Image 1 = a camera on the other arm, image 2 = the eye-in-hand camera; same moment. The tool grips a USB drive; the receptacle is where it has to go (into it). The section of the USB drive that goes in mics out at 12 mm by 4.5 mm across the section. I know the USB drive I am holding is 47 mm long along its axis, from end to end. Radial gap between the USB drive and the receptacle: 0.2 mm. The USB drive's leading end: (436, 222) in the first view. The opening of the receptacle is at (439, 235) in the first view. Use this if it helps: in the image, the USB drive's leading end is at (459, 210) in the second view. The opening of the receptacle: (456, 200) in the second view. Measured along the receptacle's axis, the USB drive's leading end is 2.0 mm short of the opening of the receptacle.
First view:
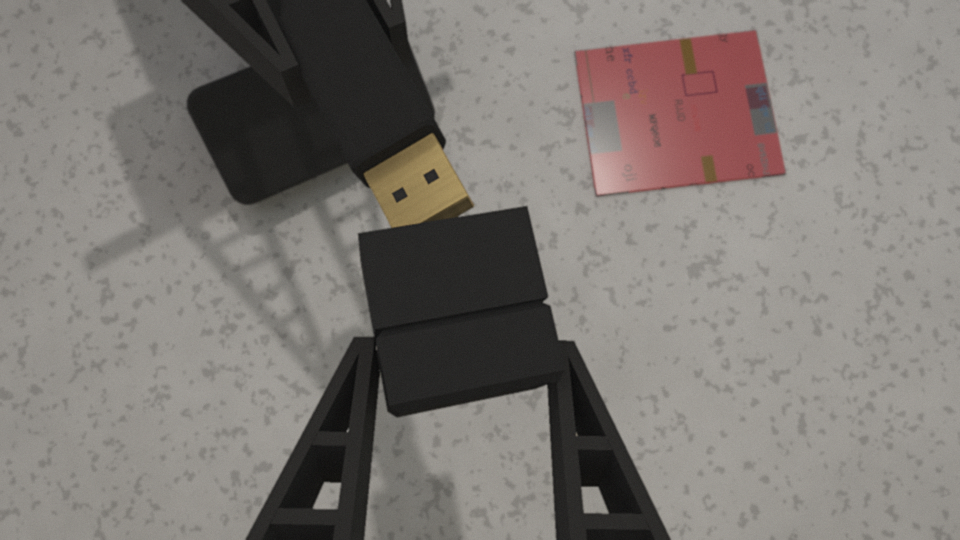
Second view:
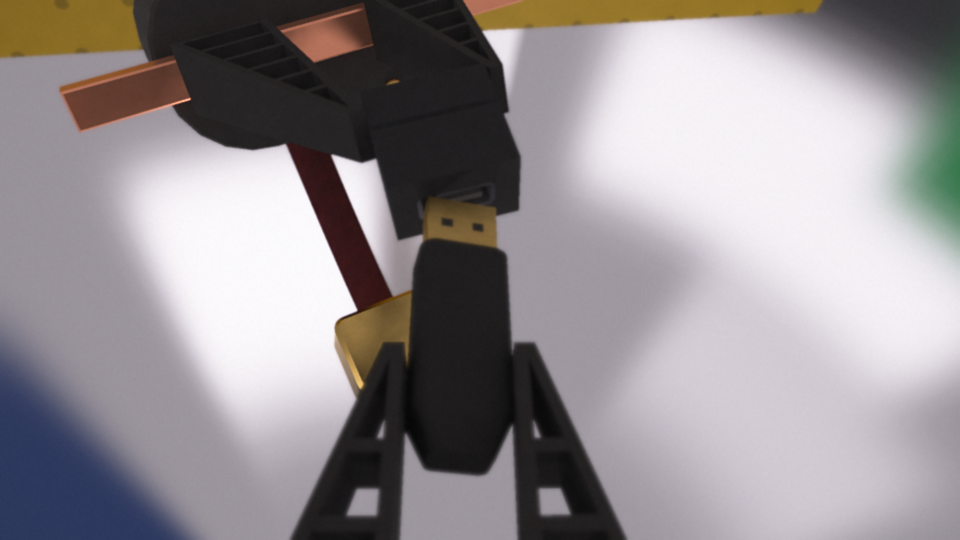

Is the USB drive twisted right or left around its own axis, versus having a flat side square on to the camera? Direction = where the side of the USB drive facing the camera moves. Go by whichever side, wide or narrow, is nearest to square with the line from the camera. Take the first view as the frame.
left

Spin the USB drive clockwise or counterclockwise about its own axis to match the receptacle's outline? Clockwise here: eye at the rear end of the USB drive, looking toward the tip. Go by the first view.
counterclockwise

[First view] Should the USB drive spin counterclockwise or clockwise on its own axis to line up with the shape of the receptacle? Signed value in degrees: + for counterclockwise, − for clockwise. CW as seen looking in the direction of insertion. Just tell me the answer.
17

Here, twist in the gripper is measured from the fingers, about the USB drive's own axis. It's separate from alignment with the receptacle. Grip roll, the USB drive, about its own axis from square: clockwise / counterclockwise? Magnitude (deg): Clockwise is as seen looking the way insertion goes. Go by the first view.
13° clockwise

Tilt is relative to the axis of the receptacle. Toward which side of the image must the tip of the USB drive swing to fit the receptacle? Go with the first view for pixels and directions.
Left

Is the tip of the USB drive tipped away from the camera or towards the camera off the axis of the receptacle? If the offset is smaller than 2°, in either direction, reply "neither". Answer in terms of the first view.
towards

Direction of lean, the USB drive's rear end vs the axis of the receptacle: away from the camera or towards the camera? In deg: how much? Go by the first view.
9° away
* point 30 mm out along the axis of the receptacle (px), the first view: (401, 49)
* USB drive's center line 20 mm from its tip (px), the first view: (379, 117)
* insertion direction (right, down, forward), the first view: [0.20, 0.96, -0.20]
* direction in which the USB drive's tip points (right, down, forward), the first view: [0.45, 0.83, -0.33]
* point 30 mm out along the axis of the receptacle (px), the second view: (505, 351)
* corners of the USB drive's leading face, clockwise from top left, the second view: (428, 195), (496, 206), (489, 224), (423, 213)
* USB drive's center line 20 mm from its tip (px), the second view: (459, 300)
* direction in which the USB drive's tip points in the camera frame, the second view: [-0.01, -0.77, 0.64]
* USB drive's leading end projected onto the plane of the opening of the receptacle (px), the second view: (456, 201)
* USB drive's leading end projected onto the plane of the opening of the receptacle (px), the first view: (439, 235)
